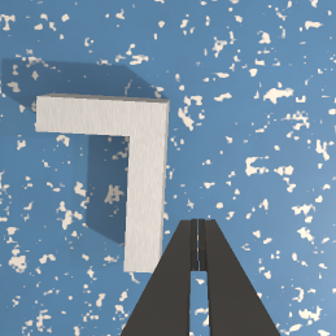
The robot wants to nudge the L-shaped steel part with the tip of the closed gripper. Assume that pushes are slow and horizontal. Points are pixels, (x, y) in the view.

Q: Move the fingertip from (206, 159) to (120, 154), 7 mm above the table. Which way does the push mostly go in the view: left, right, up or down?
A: left

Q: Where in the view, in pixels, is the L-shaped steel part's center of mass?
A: (127, 158)

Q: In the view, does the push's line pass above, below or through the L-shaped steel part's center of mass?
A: Through it

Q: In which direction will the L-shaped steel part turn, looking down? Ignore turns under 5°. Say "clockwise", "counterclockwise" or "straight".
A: straight
